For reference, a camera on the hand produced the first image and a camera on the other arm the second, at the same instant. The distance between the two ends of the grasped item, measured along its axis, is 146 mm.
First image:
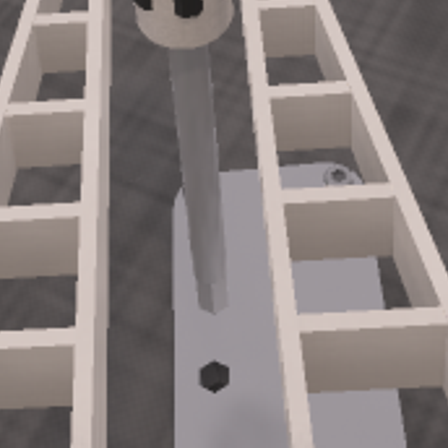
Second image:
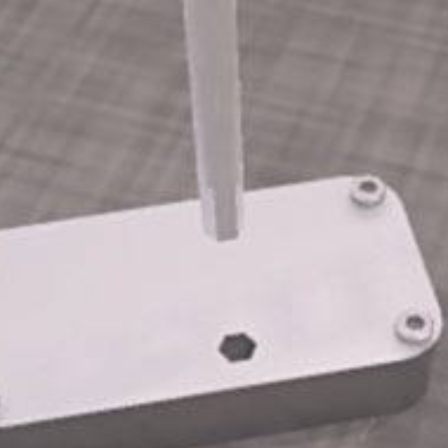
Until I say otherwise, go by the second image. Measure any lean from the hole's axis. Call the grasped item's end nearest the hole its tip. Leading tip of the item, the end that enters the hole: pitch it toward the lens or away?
Away

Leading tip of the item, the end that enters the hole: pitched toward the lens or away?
Toward the lens

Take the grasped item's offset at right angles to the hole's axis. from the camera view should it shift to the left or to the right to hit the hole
to the right

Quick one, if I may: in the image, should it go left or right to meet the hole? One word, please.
right

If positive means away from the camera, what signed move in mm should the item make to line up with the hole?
-3.1 mm

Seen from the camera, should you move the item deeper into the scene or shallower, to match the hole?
Shallower

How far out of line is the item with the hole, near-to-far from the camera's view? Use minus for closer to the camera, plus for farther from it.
+3.1 mm
